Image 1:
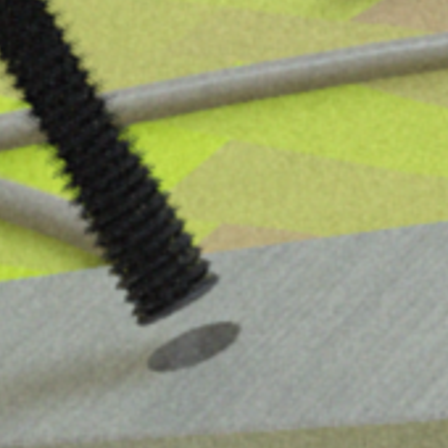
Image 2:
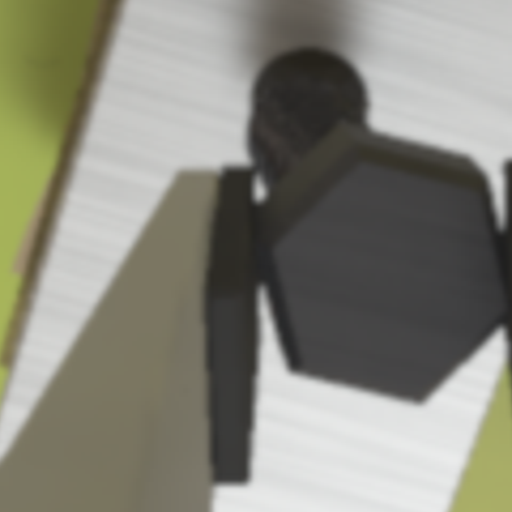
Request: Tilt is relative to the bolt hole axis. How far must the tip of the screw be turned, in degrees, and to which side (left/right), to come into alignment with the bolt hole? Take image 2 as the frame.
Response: 7 degrees, right
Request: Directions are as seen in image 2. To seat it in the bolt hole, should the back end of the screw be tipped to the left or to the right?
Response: left
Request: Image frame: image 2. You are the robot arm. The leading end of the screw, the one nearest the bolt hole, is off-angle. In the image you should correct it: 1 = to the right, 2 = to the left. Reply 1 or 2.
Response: 1
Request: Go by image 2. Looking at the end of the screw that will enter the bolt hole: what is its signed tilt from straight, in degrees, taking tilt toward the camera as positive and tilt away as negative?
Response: -11°
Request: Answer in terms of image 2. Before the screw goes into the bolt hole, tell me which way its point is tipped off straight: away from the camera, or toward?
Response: Away
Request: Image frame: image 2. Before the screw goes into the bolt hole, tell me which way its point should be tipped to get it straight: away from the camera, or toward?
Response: Toward
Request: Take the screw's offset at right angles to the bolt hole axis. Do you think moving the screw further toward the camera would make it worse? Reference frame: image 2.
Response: No
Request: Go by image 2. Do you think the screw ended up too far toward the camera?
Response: No
